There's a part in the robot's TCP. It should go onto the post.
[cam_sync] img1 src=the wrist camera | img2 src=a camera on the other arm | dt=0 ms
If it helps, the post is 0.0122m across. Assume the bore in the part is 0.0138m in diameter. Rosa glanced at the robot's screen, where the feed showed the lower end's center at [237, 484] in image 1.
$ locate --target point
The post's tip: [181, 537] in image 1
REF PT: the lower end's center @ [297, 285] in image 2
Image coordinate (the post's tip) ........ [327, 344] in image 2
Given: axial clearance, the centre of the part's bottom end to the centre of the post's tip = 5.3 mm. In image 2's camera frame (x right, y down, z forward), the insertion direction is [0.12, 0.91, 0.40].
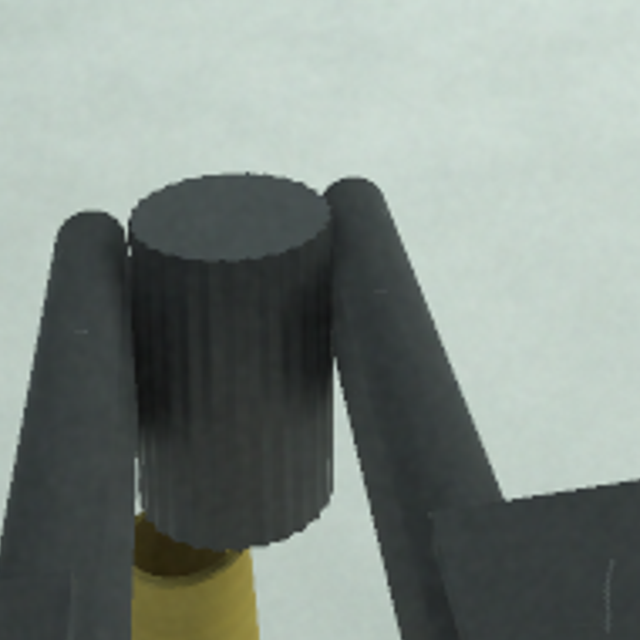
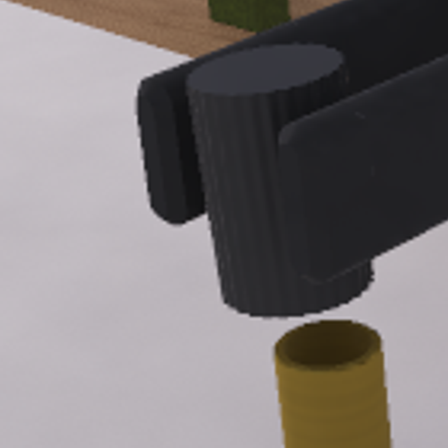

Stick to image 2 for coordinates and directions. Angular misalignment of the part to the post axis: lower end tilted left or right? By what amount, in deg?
Right, 2 degrees
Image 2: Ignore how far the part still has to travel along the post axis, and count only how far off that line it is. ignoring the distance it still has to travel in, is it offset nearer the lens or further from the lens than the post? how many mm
further from the lens, 5 mm
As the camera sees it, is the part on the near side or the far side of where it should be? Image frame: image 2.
the far side
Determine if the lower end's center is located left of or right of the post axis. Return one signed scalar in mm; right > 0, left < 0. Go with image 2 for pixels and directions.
-3
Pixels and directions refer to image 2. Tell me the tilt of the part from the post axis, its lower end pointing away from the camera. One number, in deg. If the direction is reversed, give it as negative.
-3
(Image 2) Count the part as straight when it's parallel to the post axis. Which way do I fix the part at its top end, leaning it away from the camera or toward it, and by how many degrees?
Toward the camera, 3°
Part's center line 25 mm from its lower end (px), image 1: [230, 222]
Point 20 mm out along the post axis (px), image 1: [158, 334]
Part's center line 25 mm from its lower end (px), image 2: [265, 75]
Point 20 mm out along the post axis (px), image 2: [310, 181]
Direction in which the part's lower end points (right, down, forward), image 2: [0.16, 0.93, 0.34]
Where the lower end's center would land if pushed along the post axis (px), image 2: [302, 326]
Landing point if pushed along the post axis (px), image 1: [242, 536]
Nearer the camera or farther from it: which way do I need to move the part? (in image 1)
Farther from it.
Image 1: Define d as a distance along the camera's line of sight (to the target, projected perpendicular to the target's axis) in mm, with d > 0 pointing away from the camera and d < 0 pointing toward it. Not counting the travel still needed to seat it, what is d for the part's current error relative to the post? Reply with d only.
-1
